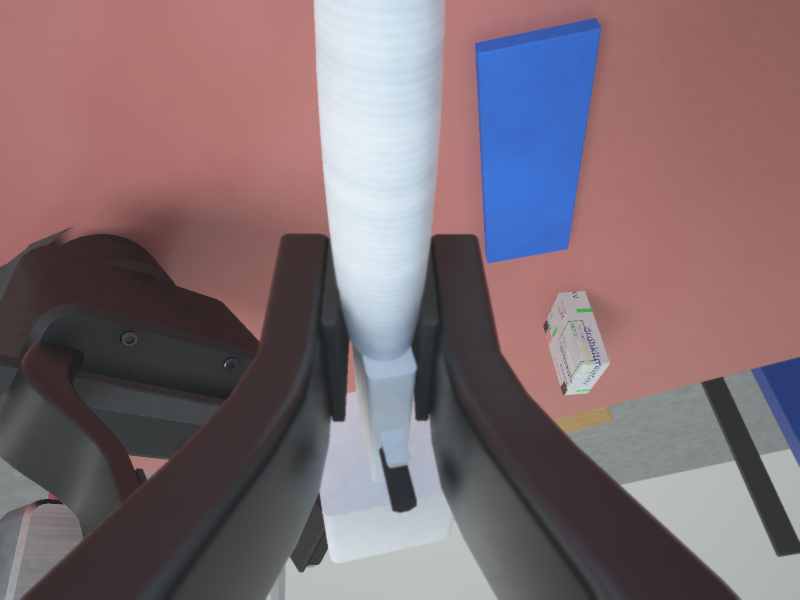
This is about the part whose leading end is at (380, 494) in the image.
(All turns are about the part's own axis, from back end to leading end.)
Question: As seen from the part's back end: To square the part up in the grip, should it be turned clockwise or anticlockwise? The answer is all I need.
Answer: clockwise
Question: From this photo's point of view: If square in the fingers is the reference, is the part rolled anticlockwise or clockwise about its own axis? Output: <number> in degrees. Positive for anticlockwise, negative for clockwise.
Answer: +11
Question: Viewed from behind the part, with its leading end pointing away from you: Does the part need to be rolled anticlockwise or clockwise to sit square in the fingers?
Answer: clockwise
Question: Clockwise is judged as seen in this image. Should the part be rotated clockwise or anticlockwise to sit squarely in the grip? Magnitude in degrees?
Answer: 11° clockwise
